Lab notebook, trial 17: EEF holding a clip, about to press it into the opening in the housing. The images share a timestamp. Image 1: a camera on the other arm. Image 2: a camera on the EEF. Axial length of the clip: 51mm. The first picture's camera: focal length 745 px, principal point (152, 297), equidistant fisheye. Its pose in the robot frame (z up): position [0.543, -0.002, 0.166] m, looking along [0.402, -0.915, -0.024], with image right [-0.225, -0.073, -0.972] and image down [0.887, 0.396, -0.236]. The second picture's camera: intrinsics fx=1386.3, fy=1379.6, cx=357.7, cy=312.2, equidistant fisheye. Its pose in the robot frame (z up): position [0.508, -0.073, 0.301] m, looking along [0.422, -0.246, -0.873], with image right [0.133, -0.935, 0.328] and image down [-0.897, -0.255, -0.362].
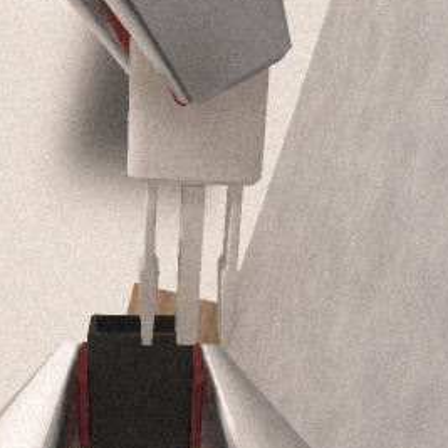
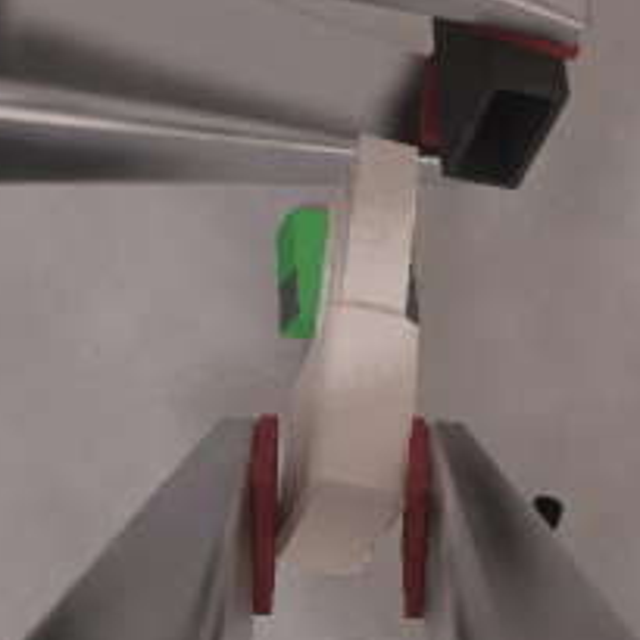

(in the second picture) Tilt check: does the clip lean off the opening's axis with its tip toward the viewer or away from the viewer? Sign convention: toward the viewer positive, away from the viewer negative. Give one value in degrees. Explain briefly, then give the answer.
If it were straight, the clip would be seen about 49° from end-on
It's seen about 48° from end-on
Its tail end leans 49 - 48 = 1° toward the viewer, so its tip points away from the viewer
So: -1
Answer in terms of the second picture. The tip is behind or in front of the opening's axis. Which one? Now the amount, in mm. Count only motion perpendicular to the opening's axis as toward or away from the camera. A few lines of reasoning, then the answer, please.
The second picture: tip at (374, 177), opening at (504, 137)
The first picture: tip at (185, 335), opening at (140, 324)
Let g be the gap along the axis, d the offset away from the second picture's camera, and s the offset to the right in the second picture
s ≈ -16.7 mm
In the second picture it looks 3.4 mm out along the axis: 0.73 g + 0.68 d + 0.04 s = 3.4
In the first picture it looks 7.4 mm across the axis (right is positive): 0.94 d - 0.35 s = 7.4
Solving: g = 4.0 mm, d = 1.7 mm
So: Behind, 1.7 mm
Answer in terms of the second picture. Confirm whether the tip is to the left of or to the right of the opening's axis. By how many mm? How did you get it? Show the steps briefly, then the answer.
Tip at (374, 177), opening at (504, 137)
Gap along the axis ≈ 4.1 mm
Pushed straight in, it lands at (373, 153)
Its miss has a component of 131.5 px to the left
Scale that way ≈ 7.86 px/mm
Offset = 131.5 / 7.86 = 16.7 mm
So: Left, 16.7 mm
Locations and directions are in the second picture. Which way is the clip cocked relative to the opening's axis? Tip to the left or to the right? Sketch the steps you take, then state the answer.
Tip at (374, 177)
50 mm back along its center line: (335, 530)
If it were straight, that would be at (379, 534)
The difference has a component of 42.9 px to the left
At about 9.48 px/mm, that's 42.9 / 9.48 = 4.5 mm
Its tail end leans asin(4.5 / 50) = 5° that way, so its tip points to the right
So: Right
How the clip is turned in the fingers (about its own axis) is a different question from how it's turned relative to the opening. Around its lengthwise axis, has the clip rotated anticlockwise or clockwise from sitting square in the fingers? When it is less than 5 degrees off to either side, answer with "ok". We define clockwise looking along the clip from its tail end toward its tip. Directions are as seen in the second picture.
Clockwise
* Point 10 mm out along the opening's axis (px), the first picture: (141, 273)
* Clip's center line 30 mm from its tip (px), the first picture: (194, 158)
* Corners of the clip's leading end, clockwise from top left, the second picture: (361, 133), (419, 148), (385, 218), (330, 204)
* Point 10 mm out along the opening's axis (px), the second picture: (510, 197)
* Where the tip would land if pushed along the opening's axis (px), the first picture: (184, 358)
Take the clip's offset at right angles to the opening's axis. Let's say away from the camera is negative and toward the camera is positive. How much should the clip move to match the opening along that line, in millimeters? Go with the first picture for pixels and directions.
-14.9 mm
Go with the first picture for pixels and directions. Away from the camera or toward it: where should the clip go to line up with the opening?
Away from it
